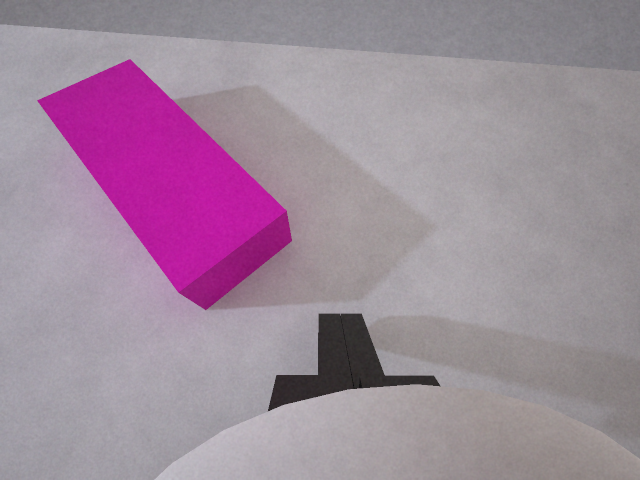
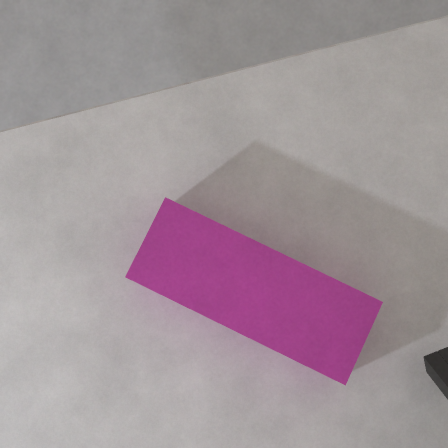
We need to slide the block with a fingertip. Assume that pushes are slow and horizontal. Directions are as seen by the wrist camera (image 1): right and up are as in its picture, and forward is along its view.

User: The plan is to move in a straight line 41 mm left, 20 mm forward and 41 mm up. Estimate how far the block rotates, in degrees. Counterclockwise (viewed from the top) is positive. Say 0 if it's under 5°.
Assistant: 0
